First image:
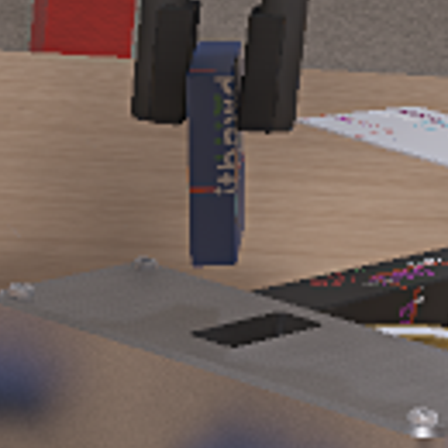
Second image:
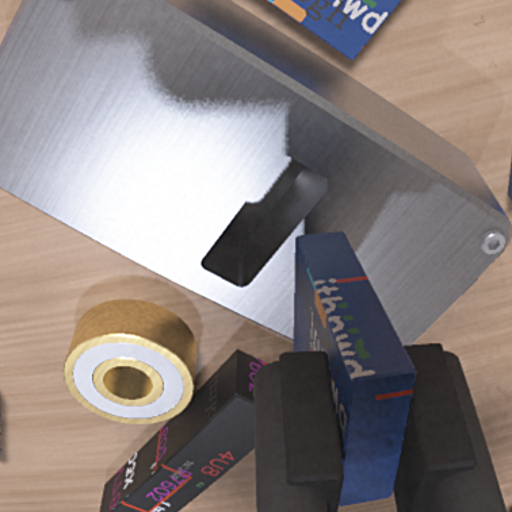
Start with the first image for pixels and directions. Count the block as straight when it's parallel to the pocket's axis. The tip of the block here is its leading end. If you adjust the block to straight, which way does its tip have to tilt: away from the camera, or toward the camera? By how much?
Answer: Toward the camera, 3 degrees
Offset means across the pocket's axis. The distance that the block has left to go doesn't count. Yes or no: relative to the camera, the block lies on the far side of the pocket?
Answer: Yes
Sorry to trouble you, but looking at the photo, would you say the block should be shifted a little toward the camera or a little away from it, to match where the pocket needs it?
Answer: toward
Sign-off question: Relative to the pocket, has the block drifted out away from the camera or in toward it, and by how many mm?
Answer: Out away from the camera, 7.2 mm
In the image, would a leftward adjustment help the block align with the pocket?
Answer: No
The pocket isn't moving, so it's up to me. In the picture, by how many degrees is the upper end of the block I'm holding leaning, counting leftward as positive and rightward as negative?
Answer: 8°
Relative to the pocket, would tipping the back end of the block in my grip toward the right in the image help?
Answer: Yes
